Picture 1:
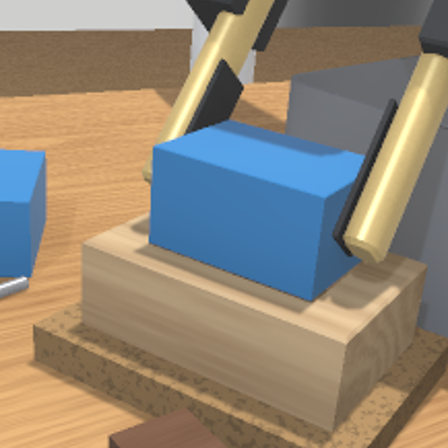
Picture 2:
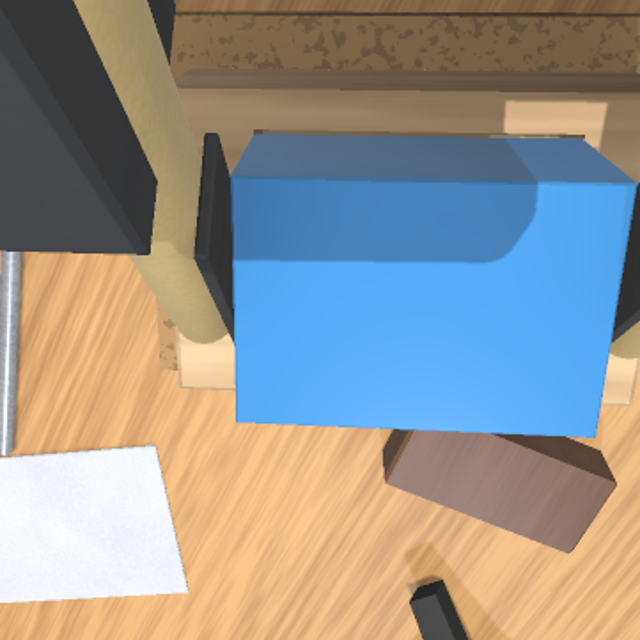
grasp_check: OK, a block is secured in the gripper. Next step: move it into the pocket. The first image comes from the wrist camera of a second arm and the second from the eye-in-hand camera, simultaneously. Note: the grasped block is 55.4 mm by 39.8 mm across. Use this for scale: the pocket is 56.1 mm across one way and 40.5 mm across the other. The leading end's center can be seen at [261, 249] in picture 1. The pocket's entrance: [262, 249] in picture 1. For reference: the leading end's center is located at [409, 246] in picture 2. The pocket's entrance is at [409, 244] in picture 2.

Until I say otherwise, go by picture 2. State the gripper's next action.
It's lined up and straight, so push it straight in.
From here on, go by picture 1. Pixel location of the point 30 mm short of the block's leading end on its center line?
[271, 156]
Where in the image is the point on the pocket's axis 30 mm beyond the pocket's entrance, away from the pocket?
[272, 156]
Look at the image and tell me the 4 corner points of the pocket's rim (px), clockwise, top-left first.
[148, 243], [222, 206], [372, 255], [312, 303]
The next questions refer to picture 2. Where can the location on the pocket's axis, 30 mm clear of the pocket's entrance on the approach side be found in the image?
[422, 308]
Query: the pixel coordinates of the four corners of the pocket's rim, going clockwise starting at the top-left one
[253, 129], [585, 134], [555, 351], [256, 341]
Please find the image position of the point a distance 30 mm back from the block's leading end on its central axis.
[420, 311]
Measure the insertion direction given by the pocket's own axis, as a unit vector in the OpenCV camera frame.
[0.08, -0.38, 0.92]
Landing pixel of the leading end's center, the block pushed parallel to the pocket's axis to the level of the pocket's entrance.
[408, 246]
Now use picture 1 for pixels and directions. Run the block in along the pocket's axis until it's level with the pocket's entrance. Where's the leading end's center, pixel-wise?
[261, 249]
